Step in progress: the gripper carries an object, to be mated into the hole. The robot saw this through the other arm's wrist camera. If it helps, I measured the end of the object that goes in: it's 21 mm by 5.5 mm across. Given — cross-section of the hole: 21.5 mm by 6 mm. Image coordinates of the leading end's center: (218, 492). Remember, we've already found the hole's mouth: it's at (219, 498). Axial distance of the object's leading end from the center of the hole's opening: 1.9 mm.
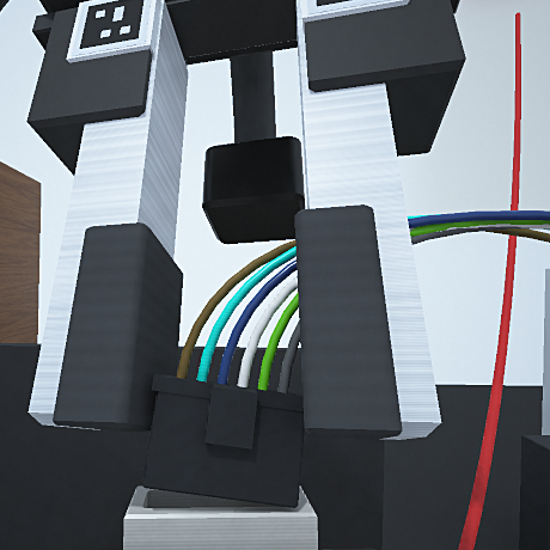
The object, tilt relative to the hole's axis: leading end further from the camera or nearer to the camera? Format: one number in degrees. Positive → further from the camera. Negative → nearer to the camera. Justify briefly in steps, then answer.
If it were straight, the object would be seen about 68° from end-on
It's seen about 75° from end-on
Its tail end leans 75 - 68 = 7° further from the camera, so its leading end points nearer to the camera
So: -7
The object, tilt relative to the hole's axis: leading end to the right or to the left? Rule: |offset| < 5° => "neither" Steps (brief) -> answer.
Leading end at (218, 492)
10 mm back along its center line: (228, 416)
If it were straight, that would be at (218, 417)
The difference has a component of 10.0 px to the right
At about 7.05 px/mm, that's 10.0 / 7.05 = 1.4 mm
Its tail end leans asin(1.4 / 10) = 8° that way, so its leading end points to the left
So: left
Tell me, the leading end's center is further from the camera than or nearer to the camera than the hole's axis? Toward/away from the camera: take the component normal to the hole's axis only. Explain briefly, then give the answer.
Leading end at (218, 492), hole at (219, 498)
Gap along the axis ≈ 1.9 mm
Pushed straight in, it lands at (218, 506)
Its miss has a component of 8.8 px nearer to the camera
Scale that way ≈ 3.18 px/mm
Offset = 8.8 / 3.18 = 2.8 mm
So: nearer
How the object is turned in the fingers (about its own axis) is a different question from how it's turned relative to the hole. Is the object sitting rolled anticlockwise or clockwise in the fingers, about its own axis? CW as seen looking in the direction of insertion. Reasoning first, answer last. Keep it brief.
Across its leading end, its midline runs from (143, 482) to (293, 502)
Square in the fingers, that would run from (148, 476) to (296, 509)
So it's rolled about 17° anticlockwise
So: anticlockwise
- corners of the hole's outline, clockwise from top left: (147, 490), (289, 488), (298, 506), (141, 508)
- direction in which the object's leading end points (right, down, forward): [-0.14, 0.96, -0.22]
